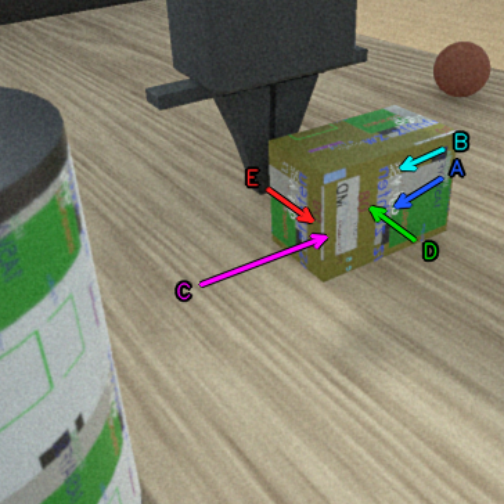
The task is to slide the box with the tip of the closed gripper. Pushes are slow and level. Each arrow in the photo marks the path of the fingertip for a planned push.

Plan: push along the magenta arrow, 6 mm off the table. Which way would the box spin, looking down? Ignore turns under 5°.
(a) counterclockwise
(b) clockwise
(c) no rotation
c

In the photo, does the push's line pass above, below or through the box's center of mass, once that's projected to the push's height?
Through it

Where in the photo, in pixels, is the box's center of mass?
(361, 187)

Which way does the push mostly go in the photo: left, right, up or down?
right

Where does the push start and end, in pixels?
From (201, 284) to (324, 237)
